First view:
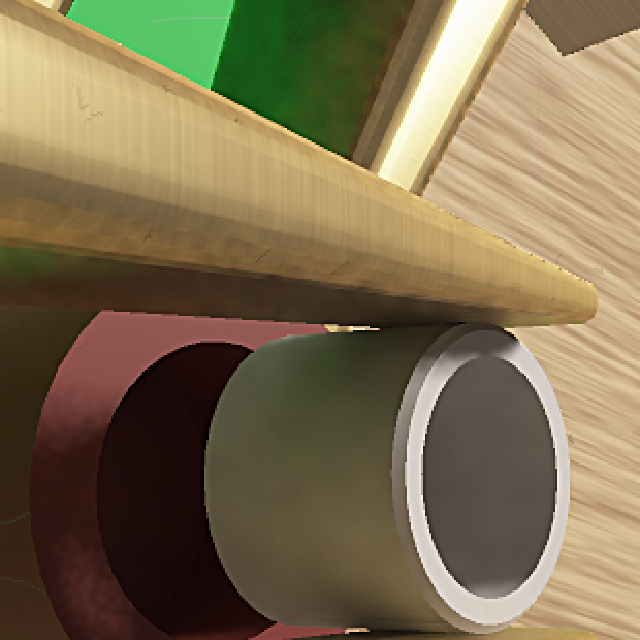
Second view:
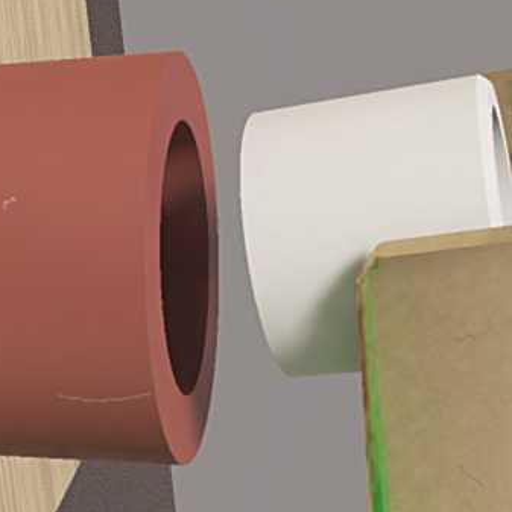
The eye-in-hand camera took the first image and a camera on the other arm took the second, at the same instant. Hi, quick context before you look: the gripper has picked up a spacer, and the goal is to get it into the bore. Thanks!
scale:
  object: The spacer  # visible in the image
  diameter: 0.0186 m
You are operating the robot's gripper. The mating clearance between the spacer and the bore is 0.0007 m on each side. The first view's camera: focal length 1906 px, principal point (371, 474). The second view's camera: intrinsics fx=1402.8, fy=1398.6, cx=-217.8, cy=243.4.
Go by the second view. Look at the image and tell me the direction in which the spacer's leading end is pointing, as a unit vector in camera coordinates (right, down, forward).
[-0.85, 0.13, 0.51]
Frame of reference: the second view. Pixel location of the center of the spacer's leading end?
(275, 244)
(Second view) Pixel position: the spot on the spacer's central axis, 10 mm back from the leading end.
(432, 224)
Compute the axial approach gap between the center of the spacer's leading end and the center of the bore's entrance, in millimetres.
6.3 mm
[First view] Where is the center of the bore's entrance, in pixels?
(220, 493)
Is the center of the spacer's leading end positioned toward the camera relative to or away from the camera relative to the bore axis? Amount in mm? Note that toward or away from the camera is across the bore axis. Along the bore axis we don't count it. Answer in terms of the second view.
Toward, 1.5 mm
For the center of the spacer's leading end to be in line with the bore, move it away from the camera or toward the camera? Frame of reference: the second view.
Away
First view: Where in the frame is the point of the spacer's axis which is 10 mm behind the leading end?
(429, 478)
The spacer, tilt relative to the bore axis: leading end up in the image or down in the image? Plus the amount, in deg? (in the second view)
Down, 6 deg
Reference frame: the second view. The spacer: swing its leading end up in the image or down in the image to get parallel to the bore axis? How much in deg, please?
Up, 6 deg
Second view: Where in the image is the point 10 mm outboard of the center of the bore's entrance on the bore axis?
(334, 255)
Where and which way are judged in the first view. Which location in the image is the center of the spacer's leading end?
(302, 480)
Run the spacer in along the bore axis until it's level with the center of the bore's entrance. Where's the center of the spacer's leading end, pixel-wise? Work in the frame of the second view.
(182, 245)
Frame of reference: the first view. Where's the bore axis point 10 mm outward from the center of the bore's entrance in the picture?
(324, 494)
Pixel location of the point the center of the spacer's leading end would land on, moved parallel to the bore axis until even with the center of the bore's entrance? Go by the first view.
(237, 481)
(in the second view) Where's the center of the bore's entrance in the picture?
(186, 257)
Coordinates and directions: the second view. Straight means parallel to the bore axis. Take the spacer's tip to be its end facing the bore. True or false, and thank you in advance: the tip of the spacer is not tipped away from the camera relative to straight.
False
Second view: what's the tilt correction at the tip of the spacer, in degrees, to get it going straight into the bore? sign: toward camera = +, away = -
+5°
